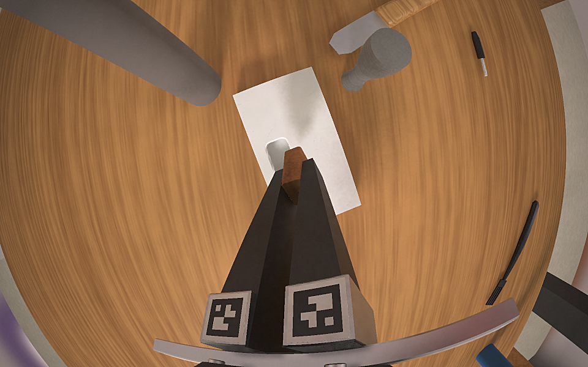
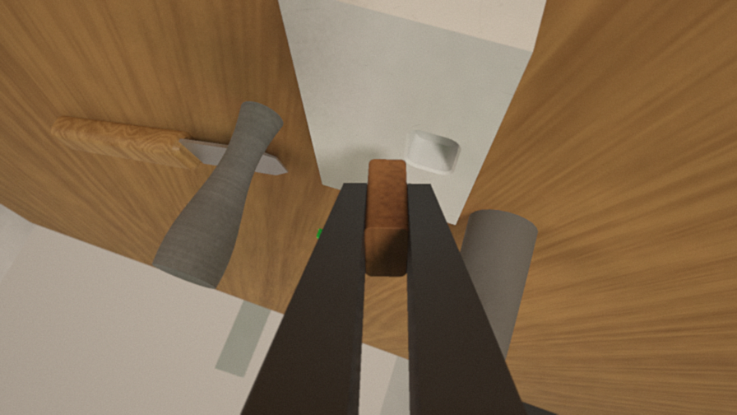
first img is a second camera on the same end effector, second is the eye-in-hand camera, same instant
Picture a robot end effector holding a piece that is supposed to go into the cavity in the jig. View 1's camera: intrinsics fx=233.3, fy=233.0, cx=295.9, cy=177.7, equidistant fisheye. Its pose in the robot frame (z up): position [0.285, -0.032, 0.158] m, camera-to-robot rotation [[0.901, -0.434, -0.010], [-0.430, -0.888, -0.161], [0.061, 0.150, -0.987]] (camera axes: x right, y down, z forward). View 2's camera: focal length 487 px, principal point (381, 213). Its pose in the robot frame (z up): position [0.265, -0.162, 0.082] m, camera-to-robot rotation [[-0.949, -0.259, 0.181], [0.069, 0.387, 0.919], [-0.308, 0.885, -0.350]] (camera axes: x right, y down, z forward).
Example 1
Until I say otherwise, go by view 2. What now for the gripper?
Tilt the piece's back end 12° left and 30° to the far side, pivoting on its leading end. Twist it 5° clockwise, as seen from its back end. Move the piece 8.9 mm right and 3.9 mm to the far side. Then push it straight in.
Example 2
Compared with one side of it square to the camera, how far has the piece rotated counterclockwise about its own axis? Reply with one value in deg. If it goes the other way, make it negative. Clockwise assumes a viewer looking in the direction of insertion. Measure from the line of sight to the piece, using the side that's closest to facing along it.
0
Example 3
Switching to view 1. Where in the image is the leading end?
(298, 159)
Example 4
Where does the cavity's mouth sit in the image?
(280, 155)
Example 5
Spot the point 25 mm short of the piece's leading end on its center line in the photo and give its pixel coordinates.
(297, 190)
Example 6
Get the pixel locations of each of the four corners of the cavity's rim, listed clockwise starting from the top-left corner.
(264, 144), (285, 136), (297, 166), (276, 175)
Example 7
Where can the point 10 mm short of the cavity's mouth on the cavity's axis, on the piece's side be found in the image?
(280, 156)
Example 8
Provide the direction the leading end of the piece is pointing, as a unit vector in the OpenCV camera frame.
[0.02, -0.65, 0.76]
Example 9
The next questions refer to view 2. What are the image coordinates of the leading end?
(387, 183)
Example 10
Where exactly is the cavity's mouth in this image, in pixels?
(431, 153)
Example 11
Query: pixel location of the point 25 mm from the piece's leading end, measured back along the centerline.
(386, 248)
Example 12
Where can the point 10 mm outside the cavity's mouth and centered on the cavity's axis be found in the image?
(421, 184)
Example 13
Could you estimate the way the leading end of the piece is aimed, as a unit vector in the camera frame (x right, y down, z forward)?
[0.02, -0.65, 0.76]
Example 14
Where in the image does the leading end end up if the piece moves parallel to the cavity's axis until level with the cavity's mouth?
(403, 137)
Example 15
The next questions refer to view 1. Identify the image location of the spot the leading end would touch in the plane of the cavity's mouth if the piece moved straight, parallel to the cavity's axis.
(296, 157)
